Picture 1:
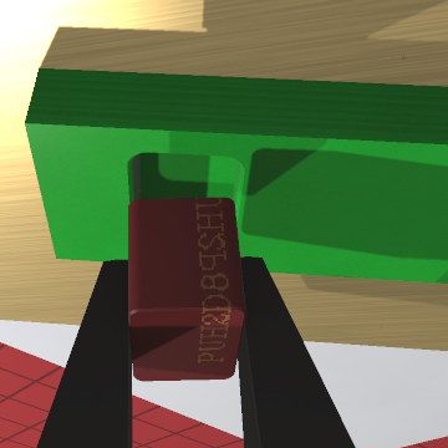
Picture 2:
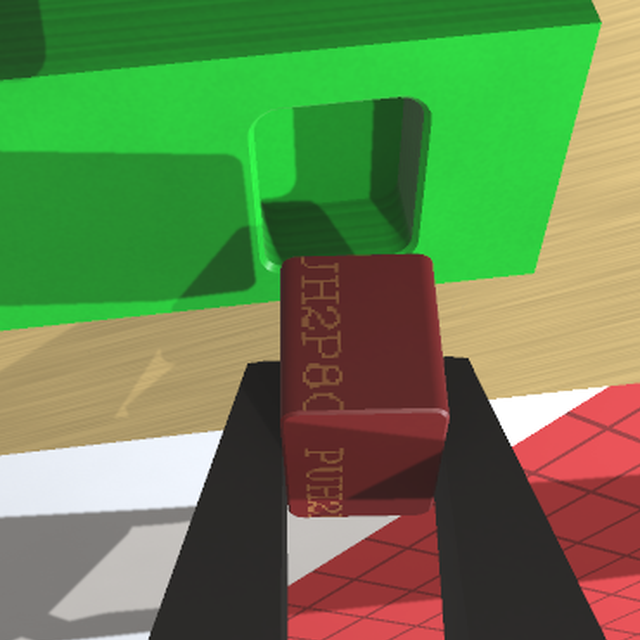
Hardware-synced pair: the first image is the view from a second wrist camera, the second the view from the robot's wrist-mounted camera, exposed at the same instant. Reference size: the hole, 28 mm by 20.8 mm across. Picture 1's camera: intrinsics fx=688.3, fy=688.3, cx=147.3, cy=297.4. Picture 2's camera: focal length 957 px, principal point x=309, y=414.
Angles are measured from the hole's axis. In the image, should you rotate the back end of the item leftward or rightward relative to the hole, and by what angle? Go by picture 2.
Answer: Rightward, 6°
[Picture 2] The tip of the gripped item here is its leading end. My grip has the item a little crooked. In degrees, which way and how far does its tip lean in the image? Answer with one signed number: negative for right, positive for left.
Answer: -6°
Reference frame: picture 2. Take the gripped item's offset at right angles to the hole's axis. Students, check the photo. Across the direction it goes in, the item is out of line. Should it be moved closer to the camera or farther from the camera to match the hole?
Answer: Closer
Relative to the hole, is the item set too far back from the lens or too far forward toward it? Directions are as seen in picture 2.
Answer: Too far back from the lens, 7.5 mm.
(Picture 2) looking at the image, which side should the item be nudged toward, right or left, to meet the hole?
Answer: right
